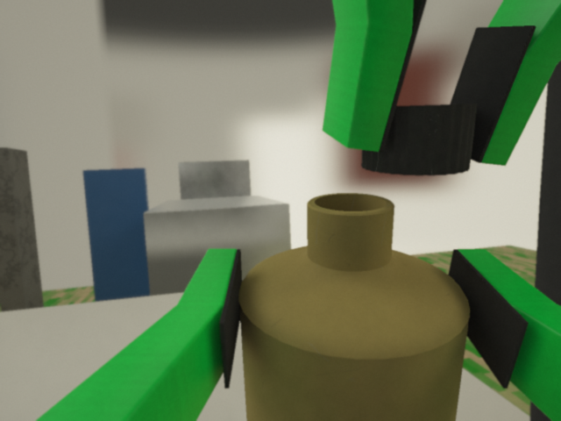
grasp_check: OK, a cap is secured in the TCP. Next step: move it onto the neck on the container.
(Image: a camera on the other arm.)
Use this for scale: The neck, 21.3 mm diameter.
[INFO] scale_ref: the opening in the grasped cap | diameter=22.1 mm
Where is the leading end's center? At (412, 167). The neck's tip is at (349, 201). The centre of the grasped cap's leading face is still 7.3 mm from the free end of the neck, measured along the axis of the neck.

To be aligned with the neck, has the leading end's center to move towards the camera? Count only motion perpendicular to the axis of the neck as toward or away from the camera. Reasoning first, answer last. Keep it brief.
Leading end at (412, 167), neck at (349, 201)
Gap along the axis ≈ 7.3 mm
Pushed straight on, it lands at (410, 194)
Its miss has a component of 9.6 px away from the camera
Scale that way ≈ 0.91 px/mm
Offset = 9.6 / 0.91 = 10.5 mm
Final answer: Yes
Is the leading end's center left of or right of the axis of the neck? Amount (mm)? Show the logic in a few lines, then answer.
Leading end at (412, 167), neck at (349, 201)
Gap along the axis ≈ 7.3 mm
Pushed straight on, it lands at (410, 194)
Its miss has a component of 60.6 px right
Scale that way ≈ 4.07 px/mm
Offset = 60.6 / 4.07 = 14.9 mm
Final answer: Right, 14.9 mm
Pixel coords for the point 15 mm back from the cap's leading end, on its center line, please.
(417, 106)
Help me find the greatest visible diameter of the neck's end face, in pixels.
84 px
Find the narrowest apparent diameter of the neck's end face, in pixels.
20 px
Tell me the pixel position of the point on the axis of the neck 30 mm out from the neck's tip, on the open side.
(353, 72)
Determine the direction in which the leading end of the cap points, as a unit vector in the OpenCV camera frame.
[0.03, 0.96, 0.27]
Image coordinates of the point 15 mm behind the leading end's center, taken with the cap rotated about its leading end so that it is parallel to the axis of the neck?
(417, 106)
